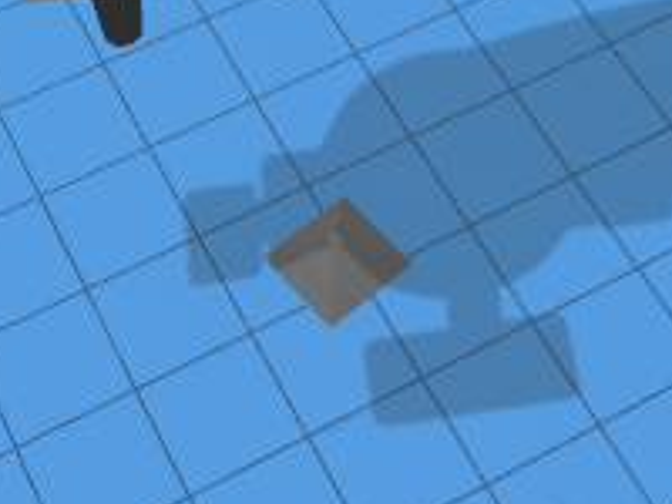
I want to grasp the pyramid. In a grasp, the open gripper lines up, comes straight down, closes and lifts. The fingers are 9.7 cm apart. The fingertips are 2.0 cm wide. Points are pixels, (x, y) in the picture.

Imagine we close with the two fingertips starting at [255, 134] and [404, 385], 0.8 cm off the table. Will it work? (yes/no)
no
